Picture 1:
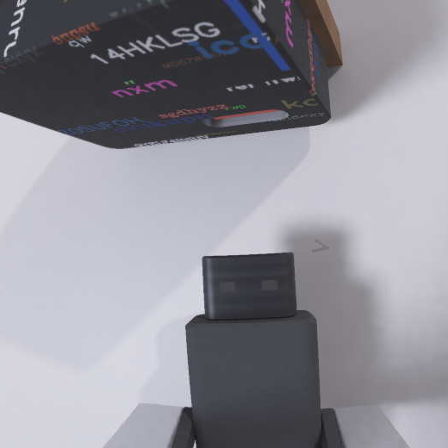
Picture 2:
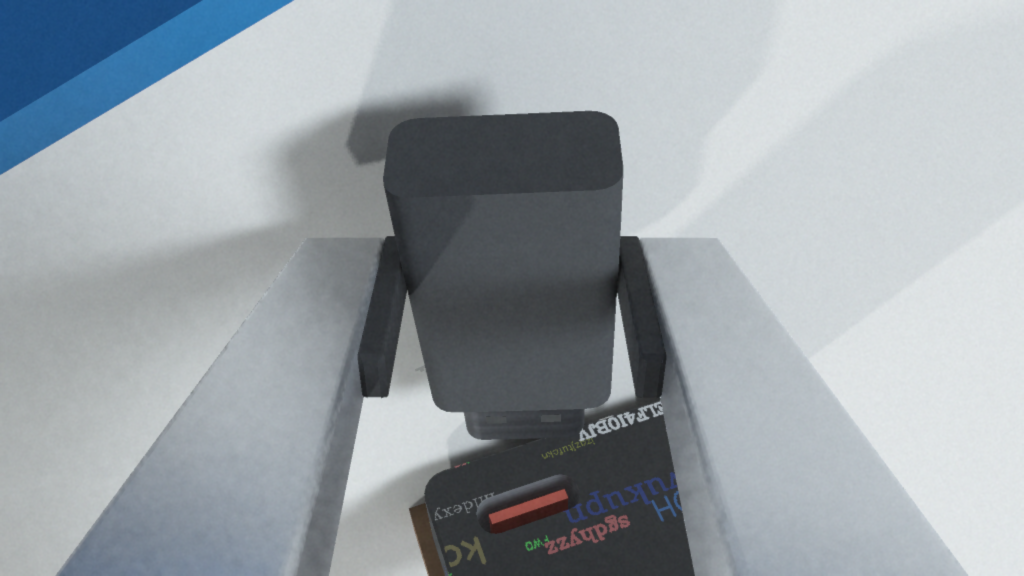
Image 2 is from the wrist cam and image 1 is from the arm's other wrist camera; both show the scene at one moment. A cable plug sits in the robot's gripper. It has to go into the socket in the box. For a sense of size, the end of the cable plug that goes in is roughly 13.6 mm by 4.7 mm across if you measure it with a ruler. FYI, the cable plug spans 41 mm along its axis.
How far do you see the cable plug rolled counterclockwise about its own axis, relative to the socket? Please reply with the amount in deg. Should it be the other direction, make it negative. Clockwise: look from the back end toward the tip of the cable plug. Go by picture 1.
-20
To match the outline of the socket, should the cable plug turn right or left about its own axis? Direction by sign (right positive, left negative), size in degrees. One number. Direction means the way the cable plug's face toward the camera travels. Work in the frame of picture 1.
-20
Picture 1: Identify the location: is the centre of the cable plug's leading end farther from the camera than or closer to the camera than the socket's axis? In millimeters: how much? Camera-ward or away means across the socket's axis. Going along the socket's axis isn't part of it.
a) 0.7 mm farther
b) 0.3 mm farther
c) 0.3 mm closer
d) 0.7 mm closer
d
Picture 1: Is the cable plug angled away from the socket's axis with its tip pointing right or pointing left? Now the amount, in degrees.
2° left
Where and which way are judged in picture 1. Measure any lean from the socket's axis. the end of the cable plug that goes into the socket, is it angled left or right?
left
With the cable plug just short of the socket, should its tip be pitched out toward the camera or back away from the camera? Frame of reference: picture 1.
Out toward the camera
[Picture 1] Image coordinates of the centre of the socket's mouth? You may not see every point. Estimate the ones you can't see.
[244, 119]
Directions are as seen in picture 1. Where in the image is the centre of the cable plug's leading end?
[247, 254]
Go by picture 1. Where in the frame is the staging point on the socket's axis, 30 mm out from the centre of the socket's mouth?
[248, 311]
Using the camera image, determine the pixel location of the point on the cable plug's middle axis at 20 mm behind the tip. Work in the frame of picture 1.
[255, 381]
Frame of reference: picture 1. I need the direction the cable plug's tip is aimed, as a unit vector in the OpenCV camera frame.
[-0.05, -0.96, 0.28]
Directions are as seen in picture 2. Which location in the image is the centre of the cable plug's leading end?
[525, 421]
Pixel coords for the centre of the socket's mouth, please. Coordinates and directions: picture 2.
[528, 503]
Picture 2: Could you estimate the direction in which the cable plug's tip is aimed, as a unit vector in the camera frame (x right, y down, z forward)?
[0.05, 0.64, 0.77]
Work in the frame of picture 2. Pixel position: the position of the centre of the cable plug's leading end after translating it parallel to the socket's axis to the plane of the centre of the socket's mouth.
[527, 508]
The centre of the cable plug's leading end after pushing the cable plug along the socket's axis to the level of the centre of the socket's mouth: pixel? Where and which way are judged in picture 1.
[245, 117]
